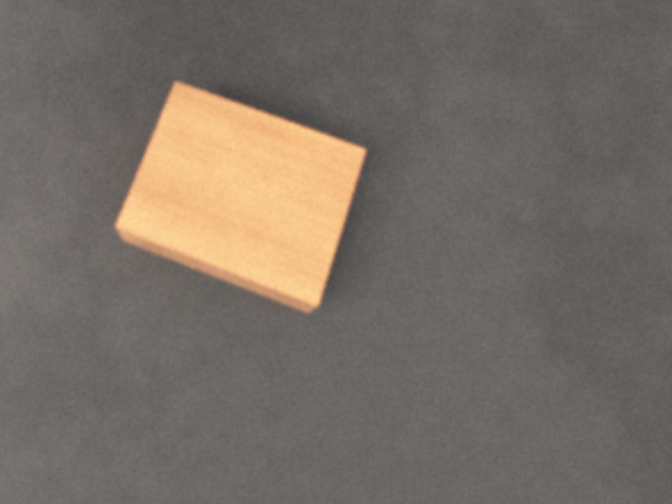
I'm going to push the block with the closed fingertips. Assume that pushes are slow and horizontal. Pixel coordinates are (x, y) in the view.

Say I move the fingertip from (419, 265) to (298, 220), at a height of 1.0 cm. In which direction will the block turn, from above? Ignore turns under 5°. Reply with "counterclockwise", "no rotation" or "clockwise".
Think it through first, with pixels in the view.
In the view, it goes mostly left.
The center of mass is at (241, 196).
The push's line passes through the center of mass.
Pushing left, through the center of mass, slides it with almost no turn.
Answer: no rotation
